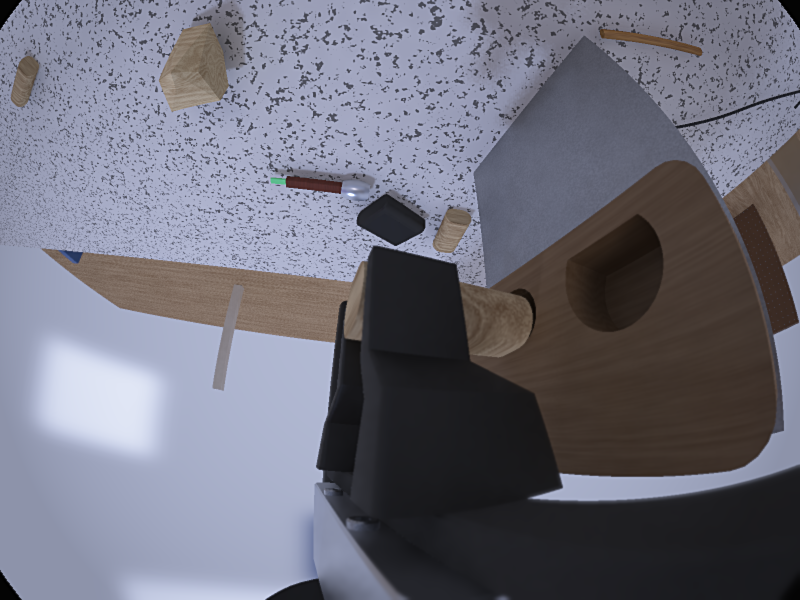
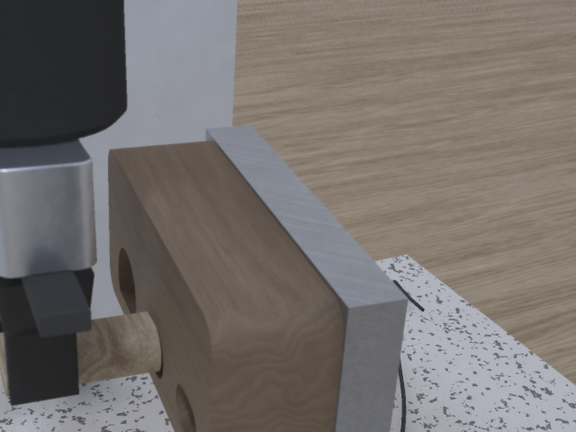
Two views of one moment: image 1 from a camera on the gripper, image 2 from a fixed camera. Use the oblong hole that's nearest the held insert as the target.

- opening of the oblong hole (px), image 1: (508, 321)
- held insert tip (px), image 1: (507, 327)
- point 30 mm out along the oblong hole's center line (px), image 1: (418, 304)
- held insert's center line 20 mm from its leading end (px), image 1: (449, 317)
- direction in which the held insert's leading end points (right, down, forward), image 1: [0.94, 0.17, 0.29]
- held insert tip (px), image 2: (152, 340)
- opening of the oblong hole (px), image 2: (153, 345)
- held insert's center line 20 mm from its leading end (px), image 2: (89, 350)
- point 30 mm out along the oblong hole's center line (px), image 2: (58, 360)
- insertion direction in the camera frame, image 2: [0.93, -0.11, 0.35]
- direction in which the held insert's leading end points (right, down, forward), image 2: [0.93, -0.11, 0.35]
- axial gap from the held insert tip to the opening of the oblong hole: 0.5 mm
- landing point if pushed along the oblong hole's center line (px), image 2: (153, 340)
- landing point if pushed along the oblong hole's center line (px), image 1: (508, 327)
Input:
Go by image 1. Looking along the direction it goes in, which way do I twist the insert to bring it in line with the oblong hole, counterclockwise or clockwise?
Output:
Twist it 6° clockwise.
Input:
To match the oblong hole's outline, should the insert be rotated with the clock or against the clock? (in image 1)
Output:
with
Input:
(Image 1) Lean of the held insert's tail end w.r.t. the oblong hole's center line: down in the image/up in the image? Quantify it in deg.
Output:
0°
